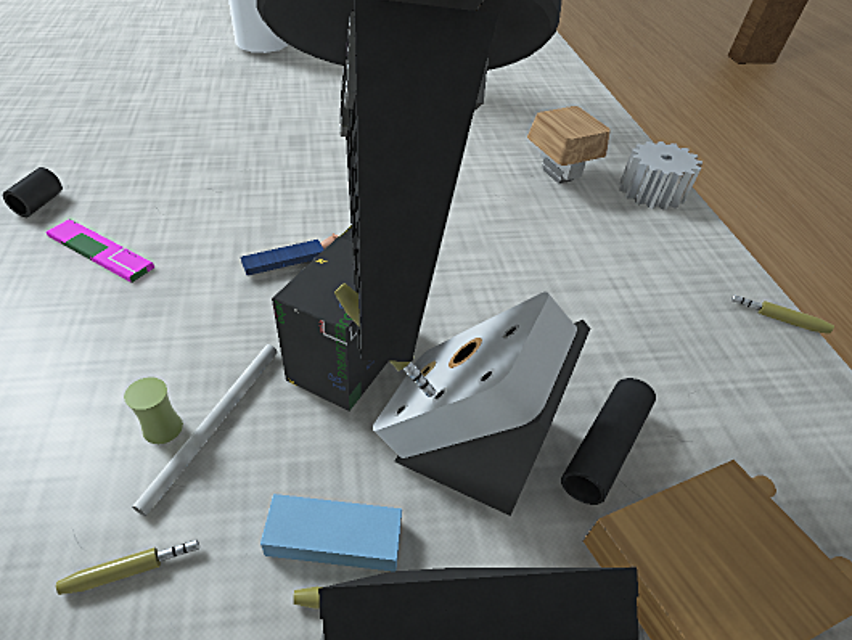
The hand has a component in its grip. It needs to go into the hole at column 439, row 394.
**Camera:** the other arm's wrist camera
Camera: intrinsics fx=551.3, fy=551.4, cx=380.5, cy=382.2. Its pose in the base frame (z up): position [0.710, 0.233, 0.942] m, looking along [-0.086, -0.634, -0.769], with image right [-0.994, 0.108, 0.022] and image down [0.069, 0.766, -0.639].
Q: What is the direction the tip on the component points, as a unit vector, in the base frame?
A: [-0.62, 0.45, -0.64]
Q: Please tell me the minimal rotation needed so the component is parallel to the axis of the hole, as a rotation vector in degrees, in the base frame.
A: [0, 2, 1]
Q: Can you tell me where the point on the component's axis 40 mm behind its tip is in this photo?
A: (351, 301)
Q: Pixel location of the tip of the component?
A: (433, 394)
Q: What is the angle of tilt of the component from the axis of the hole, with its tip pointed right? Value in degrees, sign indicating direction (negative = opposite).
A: -2
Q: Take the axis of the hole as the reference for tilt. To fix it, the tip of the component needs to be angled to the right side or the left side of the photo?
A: It needs to be angled to the right side.
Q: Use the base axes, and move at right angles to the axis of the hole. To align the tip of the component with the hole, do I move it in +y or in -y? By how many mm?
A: -y, 9 mm
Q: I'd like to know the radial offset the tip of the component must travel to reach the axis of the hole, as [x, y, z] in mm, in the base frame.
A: [-0.9, -8.7, -5.3]
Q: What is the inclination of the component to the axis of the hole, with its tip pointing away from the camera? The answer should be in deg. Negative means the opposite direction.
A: 0
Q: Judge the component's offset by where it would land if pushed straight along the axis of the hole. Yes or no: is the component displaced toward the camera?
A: Yes
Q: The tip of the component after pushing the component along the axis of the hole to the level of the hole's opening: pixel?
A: (443, 405)
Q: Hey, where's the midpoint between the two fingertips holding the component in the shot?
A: (383, 354)
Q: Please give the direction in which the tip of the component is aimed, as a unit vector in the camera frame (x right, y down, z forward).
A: [0.65, 0.72, 0.26]
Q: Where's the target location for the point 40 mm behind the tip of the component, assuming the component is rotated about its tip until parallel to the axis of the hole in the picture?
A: (347, 305)
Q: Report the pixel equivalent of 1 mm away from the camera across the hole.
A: 1.0
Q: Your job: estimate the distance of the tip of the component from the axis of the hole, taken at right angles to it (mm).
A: 10 mm
